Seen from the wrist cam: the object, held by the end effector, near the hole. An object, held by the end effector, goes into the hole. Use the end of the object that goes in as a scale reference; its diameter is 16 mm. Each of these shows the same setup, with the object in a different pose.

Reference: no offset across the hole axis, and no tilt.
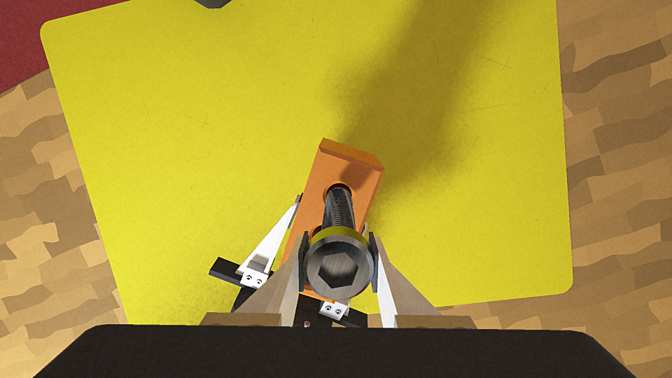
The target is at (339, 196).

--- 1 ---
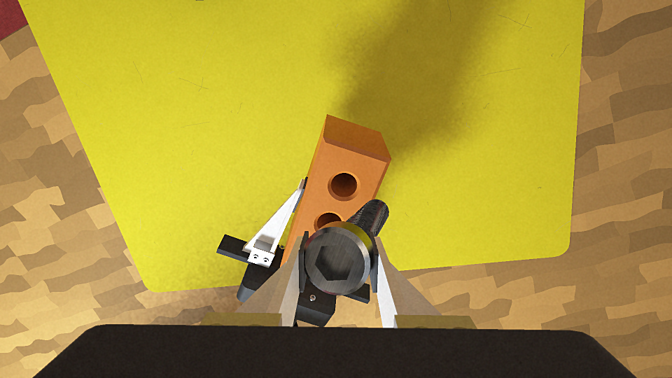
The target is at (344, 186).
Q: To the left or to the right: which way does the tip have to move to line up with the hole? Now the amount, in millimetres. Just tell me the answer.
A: left, 18 mm
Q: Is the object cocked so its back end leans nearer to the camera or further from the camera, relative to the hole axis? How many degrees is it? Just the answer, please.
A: nearer, 17.9°
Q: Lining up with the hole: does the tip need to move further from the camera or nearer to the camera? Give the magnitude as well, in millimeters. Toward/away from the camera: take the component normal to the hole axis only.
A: nearer, 14 mm
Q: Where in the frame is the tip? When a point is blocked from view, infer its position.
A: (376, 211)
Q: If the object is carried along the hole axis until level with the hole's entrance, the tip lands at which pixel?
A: (374, 203)

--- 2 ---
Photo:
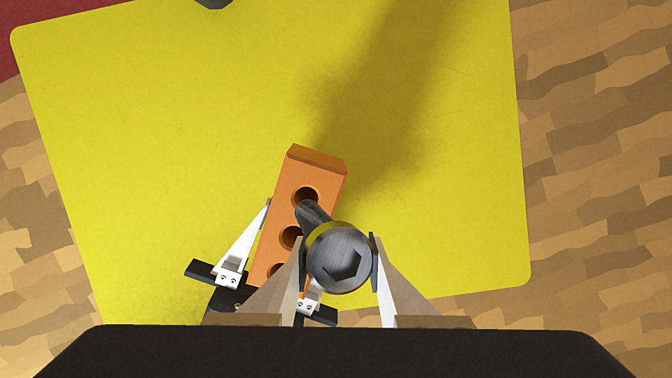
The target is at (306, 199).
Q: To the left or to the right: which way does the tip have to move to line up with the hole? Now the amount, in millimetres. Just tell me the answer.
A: left, 2 mm
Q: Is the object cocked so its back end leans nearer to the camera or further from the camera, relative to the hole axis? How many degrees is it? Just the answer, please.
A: nearer, 7.5°
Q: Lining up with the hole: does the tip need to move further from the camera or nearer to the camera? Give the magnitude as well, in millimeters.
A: nearer, 1 mm
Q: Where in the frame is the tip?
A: (307, 211)
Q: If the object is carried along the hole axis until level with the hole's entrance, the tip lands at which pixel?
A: (308, 201)

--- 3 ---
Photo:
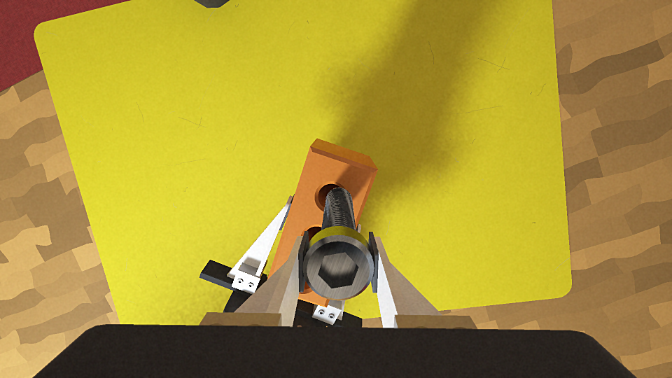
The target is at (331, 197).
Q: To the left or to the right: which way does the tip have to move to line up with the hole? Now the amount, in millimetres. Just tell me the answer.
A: left, 5 mm
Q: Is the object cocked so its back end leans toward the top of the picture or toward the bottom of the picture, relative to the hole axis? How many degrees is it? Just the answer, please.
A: down, 0.7°
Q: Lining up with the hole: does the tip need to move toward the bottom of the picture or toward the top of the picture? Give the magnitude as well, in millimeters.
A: up, 1 mm
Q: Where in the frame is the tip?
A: (339, 199)
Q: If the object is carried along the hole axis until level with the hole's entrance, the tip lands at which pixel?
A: (339, 198)

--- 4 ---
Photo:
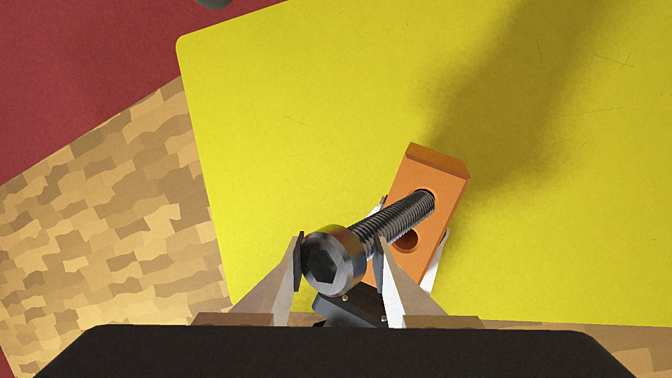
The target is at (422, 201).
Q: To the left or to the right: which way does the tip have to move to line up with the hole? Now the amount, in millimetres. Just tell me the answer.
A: 0 mm
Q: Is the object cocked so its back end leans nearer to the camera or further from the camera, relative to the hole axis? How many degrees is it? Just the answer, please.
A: further, 0.8°
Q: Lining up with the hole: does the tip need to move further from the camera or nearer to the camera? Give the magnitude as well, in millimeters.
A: further, 7 mm
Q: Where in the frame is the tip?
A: (422, 203)
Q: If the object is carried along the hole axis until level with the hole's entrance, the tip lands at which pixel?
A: (423, 191)

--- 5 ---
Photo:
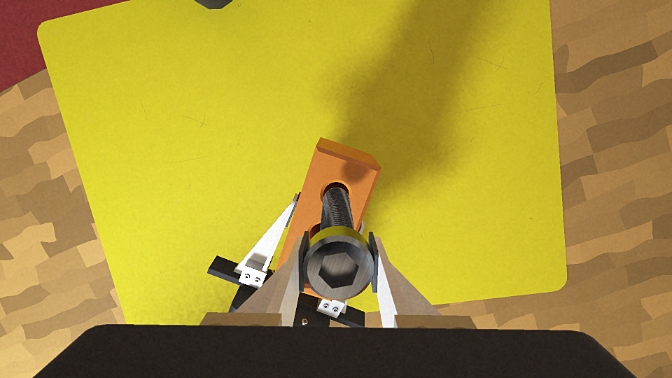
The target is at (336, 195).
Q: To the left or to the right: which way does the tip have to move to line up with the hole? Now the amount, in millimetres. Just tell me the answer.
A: 0 mm
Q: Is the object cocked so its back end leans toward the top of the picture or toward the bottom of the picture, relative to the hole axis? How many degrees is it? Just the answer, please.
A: 0.0°
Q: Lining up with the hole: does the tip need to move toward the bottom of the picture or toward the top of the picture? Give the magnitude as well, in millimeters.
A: 0 mm
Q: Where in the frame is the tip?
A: (336, 199)
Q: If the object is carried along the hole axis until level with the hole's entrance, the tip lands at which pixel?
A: (336, 195)

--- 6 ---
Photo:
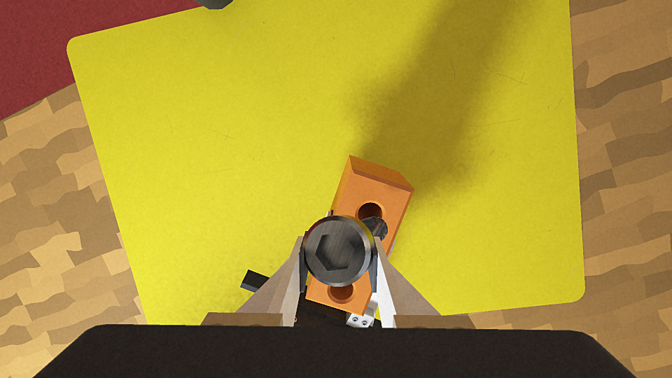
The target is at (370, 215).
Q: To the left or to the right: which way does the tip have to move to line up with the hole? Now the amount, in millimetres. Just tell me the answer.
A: 0 mm
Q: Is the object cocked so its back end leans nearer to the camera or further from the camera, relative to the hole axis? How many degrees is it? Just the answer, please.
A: nearer, 18.4°
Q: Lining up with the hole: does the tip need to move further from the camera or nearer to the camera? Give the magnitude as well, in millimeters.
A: nearer, 3 mm
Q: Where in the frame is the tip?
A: (375, 229)
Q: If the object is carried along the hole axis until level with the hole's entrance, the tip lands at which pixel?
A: (372, 219)
